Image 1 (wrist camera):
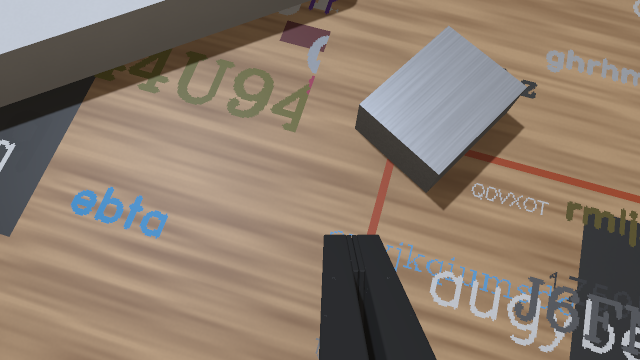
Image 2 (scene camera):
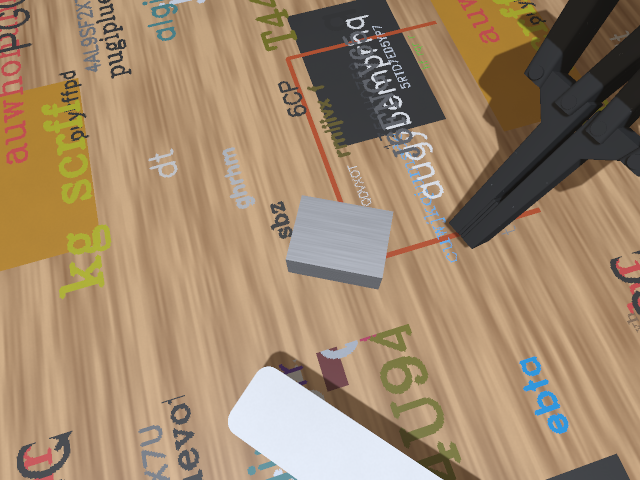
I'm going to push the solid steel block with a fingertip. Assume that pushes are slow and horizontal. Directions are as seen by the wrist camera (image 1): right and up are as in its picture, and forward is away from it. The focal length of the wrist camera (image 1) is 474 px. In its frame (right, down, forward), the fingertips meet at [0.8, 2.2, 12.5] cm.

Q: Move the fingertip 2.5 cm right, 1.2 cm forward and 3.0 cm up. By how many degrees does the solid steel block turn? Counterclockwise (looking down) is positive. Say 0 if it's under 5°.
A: 19

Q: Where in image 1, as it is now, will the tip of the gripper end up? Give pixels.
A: [435, 152]

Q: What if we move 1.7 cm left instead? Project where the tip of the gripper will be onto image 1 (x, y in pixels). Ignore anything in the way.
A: [285, 264]

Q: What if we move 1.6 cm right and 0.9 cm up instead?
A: [413, 231]

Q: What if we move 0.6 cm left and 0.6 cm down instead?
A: [329, 287]

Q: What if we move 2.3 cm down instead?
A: [350, 353]
